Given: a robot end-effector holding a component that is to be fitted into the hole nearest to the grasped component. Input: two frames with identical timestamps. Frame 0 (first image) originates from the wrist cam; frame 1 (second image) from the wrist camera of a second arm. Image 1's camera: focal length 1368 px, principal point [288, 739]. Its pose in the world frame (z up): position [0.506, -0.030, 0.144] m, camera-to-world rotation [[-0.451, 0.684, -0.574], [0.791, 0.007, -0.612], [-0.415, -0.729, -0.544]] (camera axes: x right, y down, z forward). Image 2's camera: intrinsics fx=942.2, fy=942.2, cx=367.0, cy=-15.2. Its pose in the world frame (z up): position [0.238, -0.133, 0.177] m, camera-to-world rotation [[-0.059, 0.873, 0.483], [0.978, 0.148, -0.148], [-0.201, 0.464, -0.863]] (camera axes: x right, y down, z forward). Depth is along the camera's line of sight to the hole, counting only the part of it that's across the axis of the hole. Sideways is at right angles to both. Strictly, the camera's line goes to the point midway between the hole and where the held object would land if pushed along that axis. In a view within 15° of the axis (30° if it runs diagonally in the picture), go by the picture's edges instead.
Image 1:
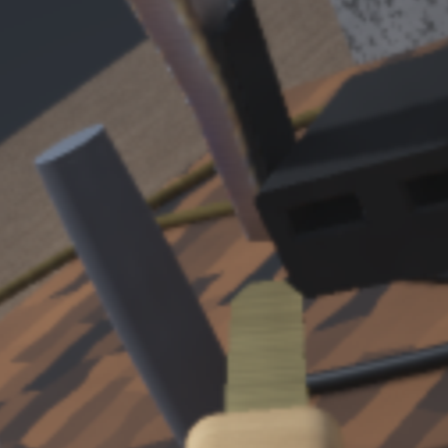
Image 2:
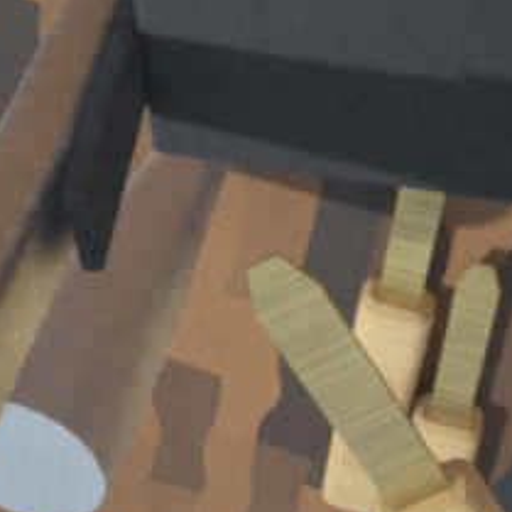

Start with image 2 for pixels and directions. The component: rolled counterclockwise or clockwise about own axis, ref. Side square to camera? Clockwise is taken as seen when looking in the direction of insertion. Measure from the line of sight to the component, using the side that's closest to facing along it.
counterclockwise
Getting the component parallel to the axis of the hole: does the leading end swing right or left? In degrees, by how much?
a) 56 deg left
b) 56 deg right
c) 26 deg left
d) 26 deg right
d
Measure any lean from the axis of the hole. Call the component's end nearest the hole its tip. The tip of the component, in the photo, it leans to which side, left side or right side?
left
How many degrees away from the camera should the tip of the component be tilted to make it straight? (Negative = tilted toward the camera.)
-12°
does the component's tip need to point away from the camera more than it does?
no
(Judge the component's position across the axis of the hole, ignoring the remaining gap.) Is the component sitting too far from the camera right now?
No
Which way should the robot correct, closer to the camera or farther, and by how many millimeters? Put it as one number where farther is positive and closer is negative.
+2 mm
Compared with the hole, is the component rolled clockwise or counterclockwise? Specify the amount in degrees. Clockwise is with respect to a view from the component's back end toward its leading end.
19 deg clockwise
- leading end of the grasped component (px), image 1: [266, 283]
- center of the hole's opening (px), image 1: [323, 217]
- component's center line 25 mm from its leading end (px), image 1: [266, 349]
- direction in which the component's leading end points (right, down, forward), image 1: [-0.01, -0.63, 0.78]
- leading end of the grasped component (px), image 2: [261, 260]
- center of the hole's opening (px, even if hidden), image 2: [250, 129]
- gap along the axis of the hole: 2.3 cm
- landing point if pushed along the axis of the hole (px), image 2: [256, 141]
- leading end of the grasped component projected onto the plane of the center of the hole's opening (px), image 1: [325, 203]
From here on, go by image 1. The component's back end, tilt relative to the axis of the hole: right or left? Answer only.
right
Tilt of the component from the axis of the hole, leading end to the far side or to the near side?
far side
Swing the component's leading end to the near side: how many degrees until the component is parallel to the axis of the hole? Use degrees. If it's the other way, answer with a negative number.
26
